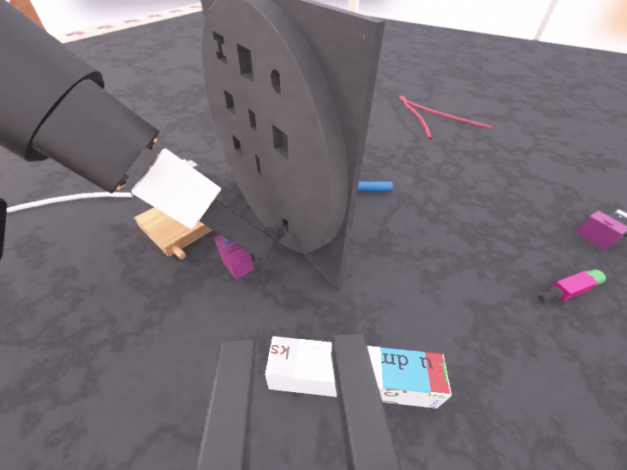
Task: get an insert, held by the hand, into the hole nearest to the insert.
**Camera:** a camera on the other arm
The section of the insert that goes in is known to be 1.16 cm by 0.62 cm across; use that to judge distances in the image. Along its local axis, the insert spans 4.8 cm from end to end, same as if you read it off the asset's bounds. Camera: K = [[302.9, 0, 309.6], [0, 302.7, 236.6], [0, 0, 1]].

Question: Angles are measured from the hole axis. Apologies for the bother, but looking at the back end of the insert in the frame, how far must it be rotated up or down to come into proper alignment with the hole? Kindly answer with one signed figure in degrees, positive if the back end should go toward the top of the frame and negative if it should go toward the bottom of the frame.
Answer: +2°
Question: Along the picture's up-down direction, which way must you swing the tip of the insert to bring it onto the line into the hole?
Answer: Downward
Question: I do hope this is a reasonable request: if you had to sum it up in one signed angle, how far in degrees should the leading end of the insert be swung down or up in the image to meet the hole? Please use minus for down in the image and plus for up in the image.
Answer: -2°
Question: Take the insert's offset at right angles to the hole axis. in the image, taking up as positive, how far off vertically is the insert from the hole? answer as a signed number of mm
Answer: -1.9 mm
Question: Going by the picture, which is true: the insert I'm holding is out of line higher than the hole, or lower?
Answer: lower
